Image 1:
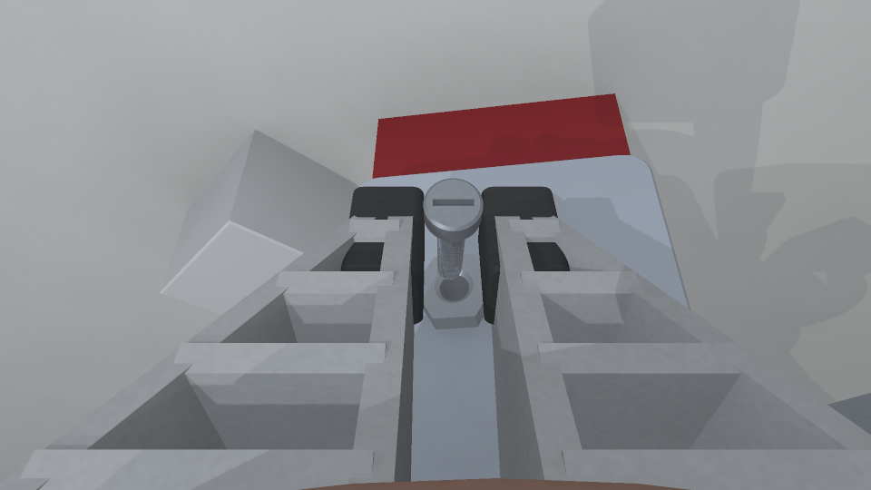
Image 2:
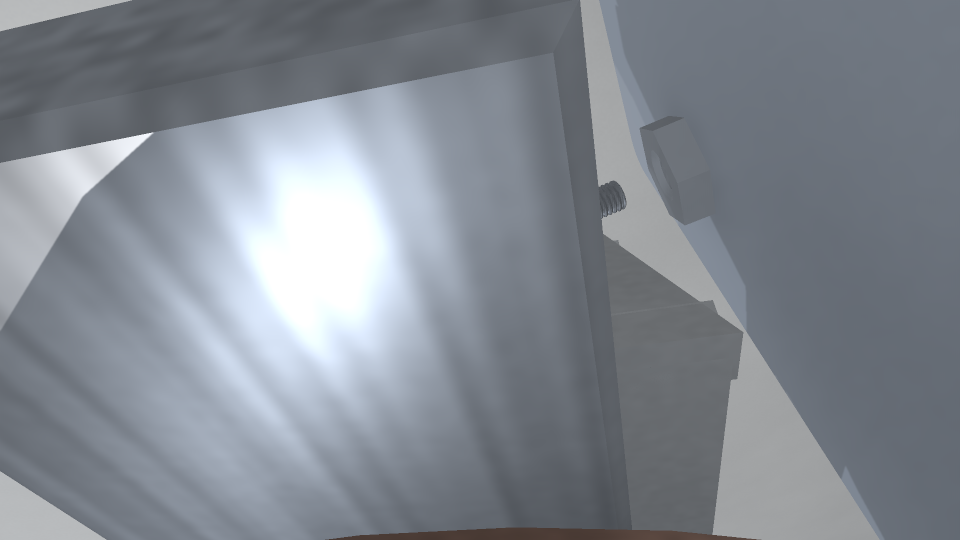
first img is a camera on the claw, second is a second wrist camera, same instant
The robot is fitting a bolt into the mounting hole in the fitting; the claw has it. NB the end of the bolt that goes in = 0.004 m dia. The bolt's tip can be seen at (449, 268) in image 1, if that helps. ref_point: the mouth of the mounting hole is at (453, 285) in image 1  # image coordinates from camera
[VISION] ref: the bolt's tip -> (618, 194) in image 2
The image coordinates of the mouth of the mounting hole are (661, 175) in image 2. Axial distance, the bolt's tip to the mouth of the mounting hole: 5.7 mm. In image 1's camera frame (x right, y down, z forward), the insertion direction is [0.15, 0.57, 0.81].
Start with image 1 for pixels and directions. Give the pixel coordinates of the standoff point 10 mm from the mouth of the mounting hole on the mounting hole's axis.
(445, 252)

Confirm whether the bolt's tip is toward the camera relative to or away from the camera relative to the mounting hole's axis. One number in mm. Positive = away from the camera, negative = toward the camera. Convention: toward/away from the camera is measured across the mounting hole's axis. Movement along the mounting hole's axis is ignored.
-0.3

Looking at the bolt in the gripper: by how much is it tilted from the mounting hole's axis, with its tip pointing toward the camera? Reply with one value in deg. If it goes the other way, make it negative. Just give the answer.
-12

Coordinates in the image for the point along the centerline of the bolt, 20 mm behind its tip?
(452, 210)

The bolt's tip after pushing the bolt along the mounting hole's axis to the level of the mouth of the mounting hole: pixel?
(453, 287)

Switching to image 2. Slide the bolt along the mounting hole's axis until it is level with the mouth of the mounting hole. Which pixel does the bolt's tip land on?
(662, 177)

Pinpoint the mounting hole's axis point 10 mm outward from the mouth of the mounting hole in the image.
(585, 206)

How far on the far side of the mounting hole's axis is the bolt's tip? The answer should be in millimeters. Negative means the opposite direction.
-0.2

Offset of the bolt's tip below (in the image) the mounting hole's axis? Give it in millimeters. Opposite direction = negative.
0.2
